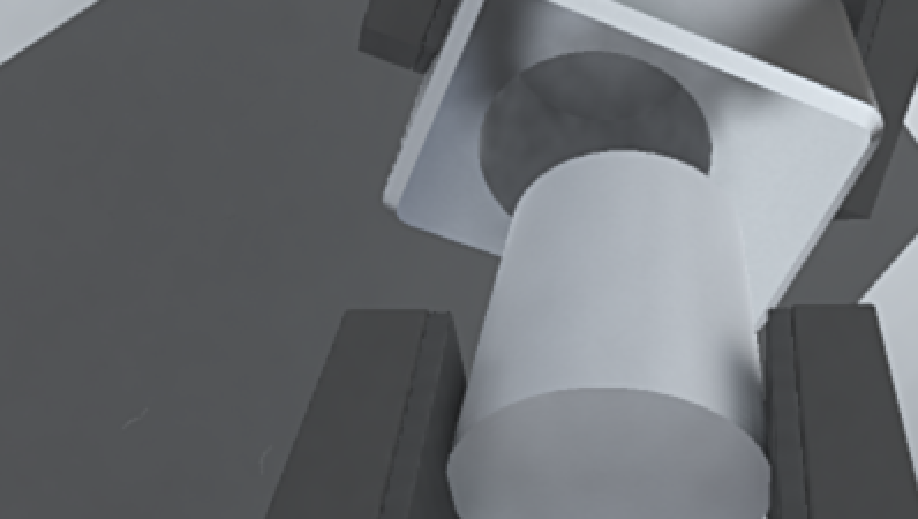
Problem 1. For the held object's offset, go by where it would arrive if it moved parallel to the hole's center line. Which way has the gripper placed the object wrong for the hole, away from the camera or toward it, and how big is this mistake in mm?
Away from the camera, 1 mm.
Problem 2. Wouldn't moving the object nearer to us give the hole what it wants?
Yes
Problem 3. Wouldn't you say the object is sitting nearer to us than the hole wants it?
No
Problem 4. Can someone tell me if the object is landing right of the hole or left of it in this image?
It's landing right of it.
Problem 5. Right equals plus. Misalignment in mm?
4 mm
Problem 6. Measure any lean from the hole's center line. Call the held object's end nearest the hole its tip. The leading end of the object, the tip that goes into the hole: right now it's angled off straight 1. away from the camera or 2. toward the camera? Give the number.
2
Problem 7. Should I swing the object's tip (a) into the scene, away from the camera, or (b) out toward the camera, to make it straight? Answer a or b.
a
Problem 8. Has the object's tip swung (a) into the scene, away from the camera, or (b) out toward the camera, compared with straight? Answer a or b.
b
